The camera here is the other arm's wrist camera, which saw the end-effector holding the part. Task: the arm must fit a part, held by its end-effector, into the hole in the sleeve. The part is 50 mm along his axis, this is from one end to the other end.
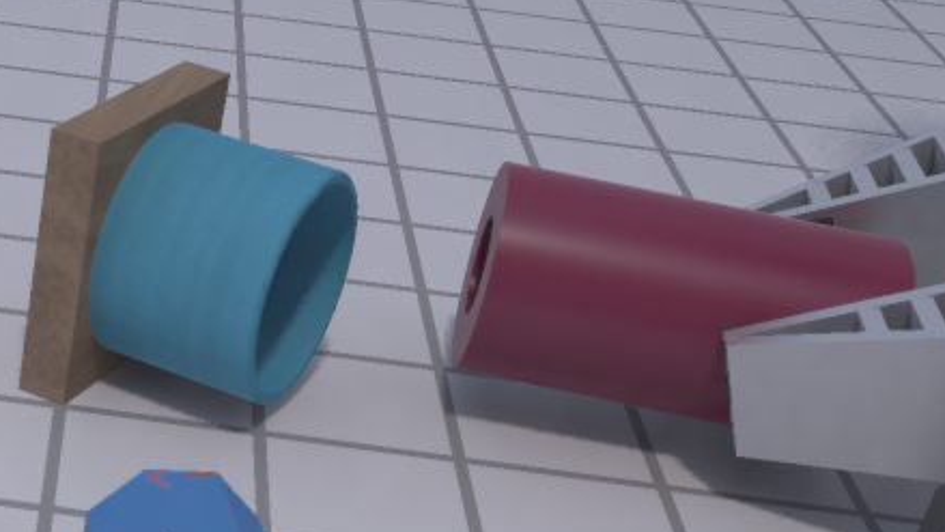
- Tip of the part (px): (478, 265)
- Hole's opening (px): (305, 290)
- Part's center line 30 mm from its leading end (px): (710, 313)
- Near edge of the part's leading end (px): (492, 263)
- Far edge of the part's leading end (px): (466, 267)
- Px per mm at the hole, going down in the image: 8.0
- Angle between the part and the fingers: 23°
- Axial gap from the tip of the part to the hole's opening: 15 mm
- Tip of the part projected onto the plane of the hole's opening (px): (372, 231)
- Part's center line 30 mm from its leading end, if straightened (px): (707, 338)

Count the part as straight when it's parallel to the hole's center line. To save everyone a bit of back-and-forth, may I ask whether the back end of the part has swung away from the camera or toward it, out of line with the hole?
Away

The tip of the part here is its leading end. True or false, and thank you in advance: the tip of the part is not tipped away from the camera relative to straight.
True

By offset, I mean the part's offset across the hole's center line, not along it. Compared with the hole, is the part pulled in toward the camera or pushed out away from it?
Pushed out

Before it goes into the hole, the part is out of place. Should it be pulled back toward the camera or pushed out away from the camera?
Pulled back
